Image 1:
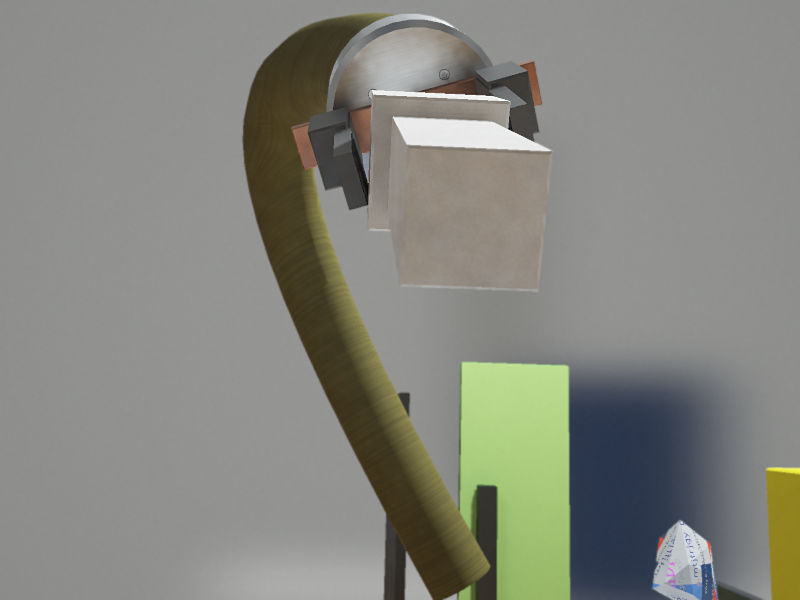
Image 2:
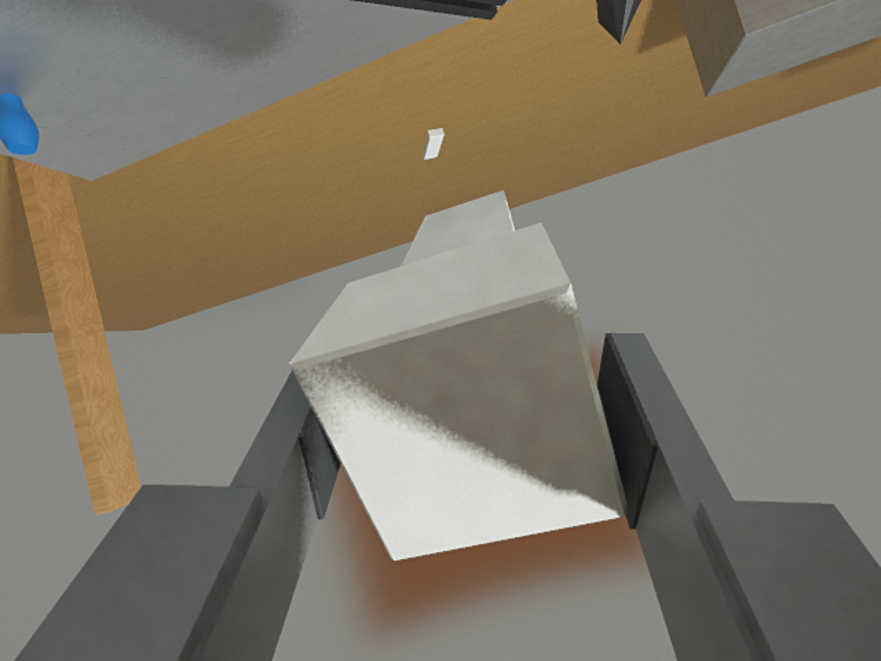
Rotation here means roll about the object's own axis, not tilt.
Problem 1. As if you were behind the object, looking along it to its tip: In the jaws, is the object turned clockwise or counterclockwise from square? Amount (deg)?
17.9° counterclockwise
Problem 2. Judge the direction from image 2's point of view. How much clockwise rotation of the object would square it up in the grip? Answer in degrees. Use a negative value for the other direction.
17.9
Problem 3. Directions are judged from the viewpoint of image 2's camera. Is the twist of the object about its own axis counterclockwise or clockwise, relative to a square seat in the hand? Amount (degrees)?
17.9° counterclockwise
